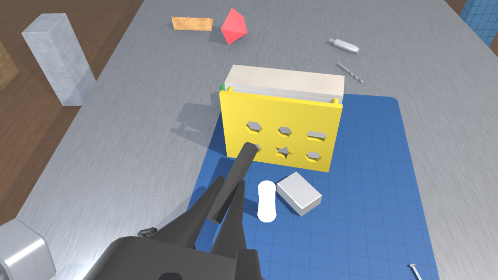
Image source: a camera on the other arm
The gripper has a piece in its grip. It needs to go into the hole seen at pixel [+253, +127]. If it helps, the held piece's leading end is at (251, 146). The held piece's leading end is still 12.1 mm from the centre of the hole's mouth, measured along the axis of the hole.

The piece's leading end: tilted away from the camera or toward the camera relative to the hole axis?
toward
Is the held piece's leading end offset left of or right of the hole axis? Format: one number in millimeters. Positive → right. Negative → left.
+3.3
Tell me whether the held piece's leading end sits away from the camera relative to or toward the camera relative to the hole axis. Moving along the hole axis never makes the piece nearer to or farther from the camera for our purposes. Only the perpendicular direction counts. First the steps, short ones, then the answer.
Leading end at (251, 146), hole at (253, 127)
Gap along the axis ≈ 12.1 mm
Pushed straight in, it lands at (254, 137)
Its miss has a component of 8.7 px away from the camera
Scale that way ≈ 0.76 px/mm
Offset = 8.7 / 0.76 = 11.4 mm
Answer: away
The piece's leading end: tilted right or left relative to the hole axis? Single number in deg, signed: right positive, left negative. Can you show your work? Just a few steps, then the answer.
Leading end at (251, 146)
50 mm back along its center line: (226, 194)
If it were straight, that would be at (237, 190)
The difference has a component of 9.5 px left
At about 1.21 px/mm, that's 9.5 / 1.21 = 7.9 mm
Its tail end leans asin(7.9 / 50) = 9° that way, so its leading end points right
Answer: +9
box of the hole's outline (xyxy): [245, 121, 261, 133]
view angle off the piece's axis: 66 degrees
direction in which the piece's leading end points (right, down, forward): [0.43, -0.81, 0.41]
